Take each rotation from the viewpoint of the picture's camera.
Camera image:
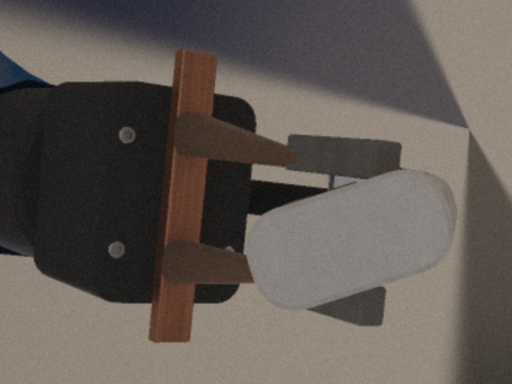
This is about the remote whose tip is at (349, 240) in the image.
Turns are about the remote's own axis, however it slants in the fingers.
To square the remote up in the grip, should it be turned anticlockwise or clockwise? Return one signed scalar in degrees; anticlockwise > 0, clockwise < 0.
-24
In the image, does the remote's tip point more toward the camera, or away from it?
toward
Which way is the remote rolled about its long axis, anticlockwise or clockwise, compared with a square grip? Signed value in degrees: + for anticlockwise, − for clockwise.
24
